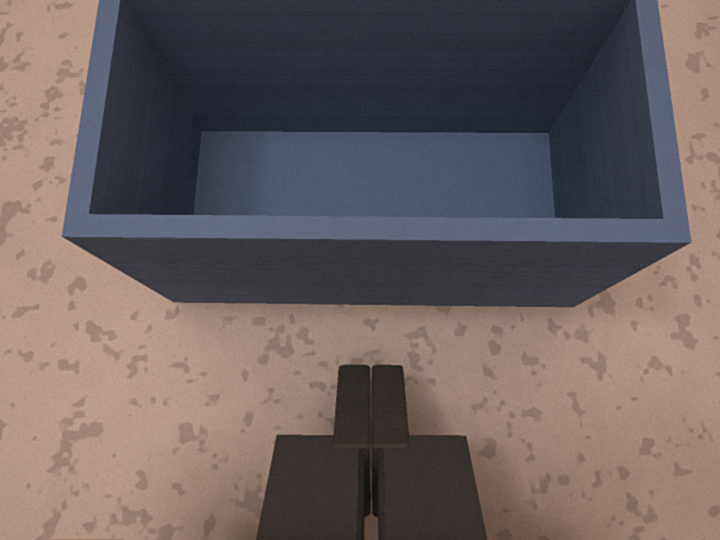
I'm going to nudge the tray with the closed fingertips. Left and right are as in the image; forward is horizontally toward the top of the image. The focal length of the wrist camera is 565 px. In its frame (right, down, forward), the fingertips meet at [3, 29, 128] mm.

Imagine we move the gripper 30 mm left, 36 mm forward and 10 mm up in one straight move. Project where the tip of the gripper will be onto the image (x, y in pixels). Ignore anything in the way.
[239, 233]

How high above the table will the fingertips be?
22 mm

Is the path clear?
No
